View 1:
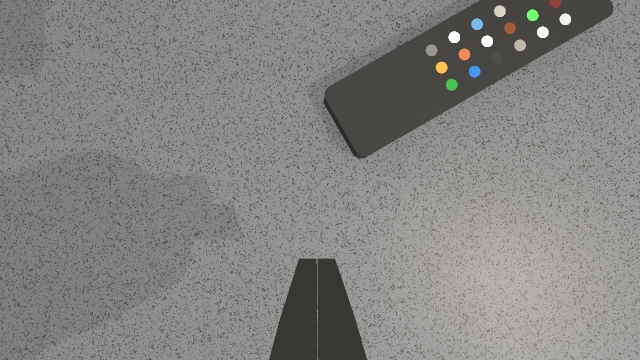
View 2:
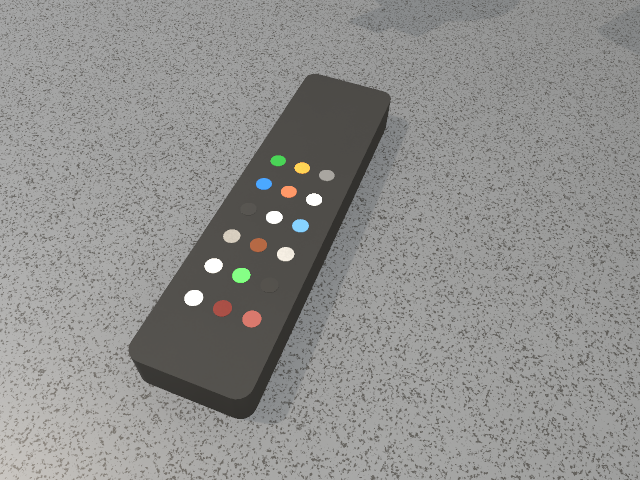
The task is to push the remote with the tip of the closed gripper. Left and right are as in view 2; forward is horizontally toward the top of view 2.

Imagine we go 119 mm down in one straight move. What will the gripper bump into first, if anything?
The table
